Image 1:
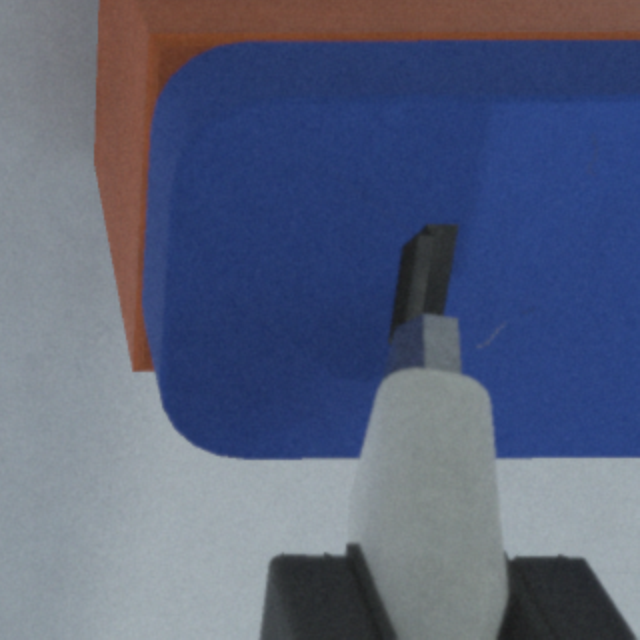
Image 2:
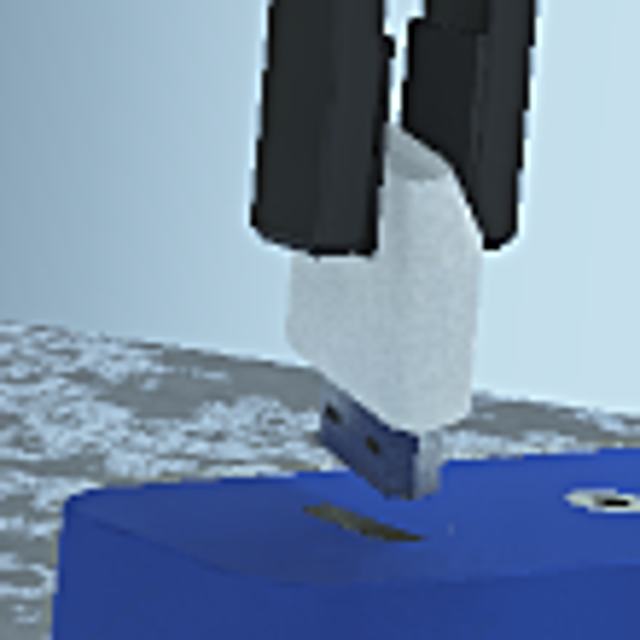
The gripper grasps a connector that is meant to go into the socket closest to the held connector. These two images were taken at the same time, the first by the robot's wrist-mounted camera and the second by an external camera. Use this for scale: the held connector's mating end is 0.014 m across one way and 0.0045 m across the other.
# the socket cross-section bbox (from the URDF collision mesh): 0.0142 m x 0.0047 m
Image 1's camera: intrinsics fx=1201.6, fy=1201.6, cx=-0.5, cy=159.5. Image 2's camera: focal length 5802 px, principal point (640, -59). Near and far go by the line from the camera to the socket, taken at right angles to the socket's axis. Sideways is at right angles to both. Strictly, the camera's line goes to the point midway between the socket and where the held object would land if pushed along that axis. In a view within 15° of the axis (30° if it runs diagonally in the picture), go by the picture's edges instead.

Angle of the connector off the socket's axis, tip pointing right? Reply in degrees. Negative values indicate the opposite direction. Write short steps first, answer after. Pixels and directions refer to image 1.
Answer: Tip at (412, 369)
20 mm back along its center line: (418, 569)
If it were straight, that would be at (501, 526)
The difference has a component of 95.8 px left
At about 14.04 px/mm, that's 95.8 / 14.04 = 6.8 mm
Its rear end leans asin(6.8 / 20) = 20° that way, so its tip points right
Answer: 20

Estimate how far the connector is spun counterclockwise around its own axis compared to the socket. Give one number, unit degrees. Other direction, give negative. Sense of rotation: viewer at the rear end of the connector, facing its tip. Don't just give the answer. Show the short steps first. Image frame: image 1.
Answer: Across its tip, its midline runs from (385, 364) to (439, 373)
Matched to the socket, that would run from (385, 365) to (439, 373)
So it's rolled about 1° clockwise
Answer: -1

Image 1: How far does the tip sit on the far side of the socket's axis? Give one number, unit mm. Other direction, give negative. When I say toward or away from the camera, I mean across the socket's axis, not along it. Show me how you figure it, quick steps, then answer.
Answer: Image 1: tip at (412, 369), socket at (421, 295)
Image 2: tip at (370, 464), socket at (358, 523)
Let g be the gap along the axis, d the offset away from image 1's camera, and s the offset to the right in image 1
s ≈ -3.9 mm
In image 1 it looks 5.0 mm out along the axis: 0.58 g + 0.82 d + 0.02 s = 5.0
In image 2 it looks 5.3 mm out along the axis: 0.98 g - 0.06 d + 0.21 s = 5.3
Solving: g = 6.3 mm, d = 1.7 mm
Answer: 1.7

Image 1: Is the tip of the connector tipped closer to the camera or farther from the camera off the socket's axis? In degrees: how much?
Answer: Closer, 5°

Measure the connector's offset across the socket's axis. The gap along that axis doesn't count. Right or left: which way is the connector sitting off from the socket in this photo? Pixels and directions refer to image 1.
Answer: left

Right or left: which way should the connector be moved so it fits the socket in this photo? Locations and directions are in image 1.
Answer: right

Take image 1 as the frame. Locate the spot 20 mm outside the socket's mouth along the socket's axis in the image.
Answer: (507, 429)

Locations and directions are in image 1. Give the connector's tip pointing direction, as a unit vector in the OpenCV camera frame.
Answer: [0.24, -0.61, 0.76]

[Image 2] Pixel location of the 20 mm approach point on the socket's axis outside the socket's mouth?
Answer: (380, 303)

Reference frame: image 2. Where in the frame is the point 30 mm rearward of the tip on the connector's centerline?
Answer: (391, 168)

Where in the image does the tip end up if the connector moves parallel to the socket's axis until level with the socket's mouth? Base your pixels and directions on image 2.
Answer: (363, 534)

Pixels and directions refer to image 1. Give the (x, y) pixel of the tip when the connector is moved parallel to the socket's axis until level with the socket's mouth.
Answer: (390, 330)

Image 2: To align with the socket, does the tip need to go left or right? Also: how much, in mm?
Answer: Left, 0.5 mm

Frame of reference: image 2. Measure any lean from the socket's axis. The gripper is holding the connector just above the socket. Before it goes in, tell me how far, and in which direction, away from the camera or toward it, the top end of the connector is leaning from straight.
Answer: 20 degrees, toward the camera

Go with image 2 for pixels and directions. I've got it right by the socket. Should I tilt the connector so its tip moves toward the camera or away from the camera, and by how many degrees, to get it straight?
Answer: Tip toward the camera, 20°
